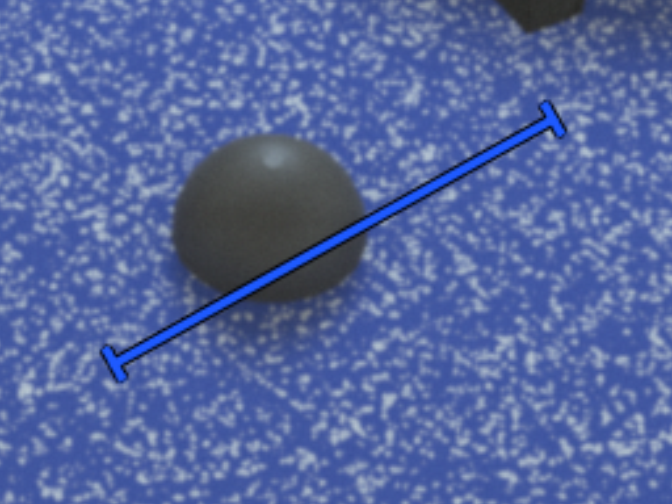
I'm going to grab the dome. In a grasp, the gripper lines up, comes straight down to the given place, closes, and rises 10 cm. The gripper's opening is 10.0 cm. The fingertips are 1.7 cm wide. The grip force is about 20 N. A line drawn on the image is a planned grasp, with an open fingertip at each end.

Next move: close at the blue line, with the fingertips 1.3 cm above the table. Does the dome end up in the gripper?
No
